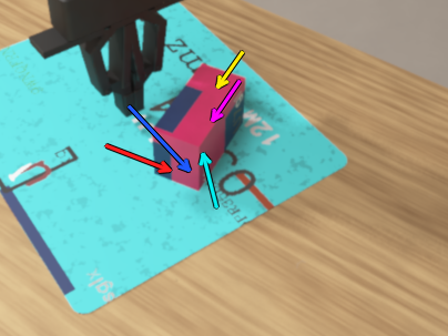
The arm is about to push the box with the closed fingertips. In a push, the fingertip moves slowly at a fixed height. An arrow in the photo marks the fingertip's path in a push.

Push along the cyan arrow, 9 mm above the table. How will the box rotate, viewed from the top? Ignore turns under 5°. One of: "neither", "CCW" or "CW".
CW
